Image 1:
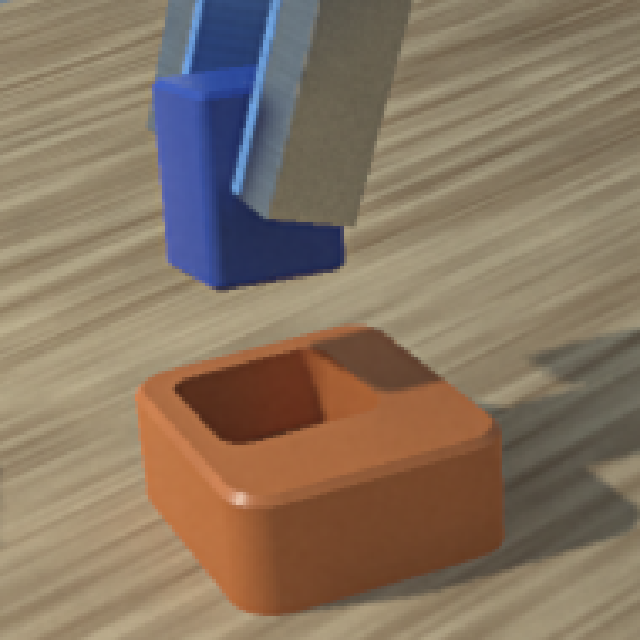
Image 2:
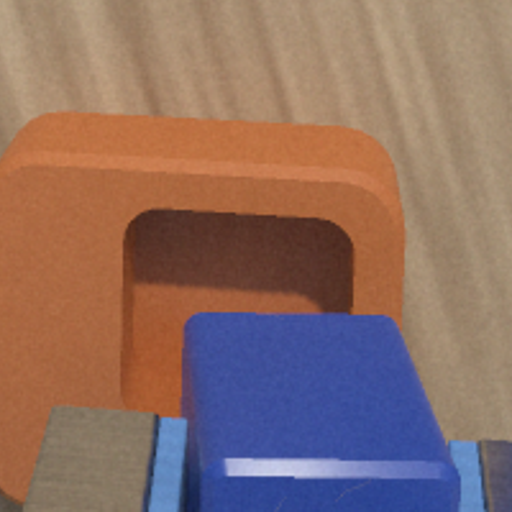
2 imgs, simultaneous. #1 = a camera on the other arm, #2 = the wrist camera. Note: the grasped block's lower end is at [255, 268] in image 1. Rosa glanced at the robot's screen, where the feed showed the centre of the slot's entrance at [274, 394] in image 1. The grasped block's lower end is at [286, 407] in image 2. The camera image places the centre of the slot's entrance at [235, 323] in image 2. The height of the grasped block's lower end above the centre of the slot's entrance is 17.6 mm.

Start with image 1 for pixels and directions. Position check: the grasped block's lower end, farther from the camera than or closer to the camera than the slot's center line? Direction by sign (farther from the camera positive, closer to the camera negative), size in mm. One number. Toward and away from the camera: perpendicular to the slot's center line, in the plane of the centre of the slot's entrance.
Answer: 5.7

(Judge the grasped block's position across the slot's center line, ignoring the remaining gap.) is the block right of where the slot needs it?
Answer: no

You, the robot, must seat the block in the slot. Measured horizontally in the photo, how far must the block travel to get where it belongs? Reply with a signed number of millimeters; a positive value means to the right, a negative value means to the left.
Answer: +1.1 mm

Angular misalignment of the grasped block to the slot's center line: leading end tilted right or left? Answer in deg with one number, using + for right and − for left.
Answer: -1

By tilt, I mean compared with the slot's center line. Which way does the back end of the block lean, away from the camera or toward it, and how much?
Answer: Away from the camera, 9 degrees.
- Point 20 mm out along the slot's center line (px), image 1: [263, 267]
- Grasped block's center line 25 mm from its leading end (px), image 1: [242, 95]
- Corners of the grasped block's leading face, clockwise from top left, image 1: [172, 266], [289, 246], [341, 270], [218, 292]
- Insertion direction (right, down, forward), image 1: [0.11, 0.89, 0.44]
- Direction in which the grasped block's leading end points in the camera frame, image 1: [0.09, 0.95, 0.30]
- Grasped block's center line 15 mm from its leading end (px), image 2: [307, 494]
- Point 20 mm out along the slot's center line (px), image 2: [226, 404]
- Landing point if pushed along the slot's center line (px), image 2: [289, 336]
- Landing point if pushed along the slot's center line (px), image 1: [265, 377]

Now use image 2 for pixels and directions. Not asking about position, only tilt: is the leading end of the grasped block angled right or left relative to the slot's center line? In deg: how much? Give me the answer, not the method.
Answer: Left, 8°

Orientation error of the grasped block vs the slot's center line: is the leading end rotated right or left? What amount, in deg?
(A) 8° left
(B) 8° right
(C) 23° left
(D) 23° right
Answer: A

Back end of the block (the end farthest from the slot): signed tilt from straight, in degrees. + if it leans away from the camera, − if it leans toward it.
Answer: 4°

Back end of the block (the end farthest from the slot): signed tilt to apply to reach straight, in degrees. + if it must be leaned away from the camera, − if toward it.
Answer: -4°
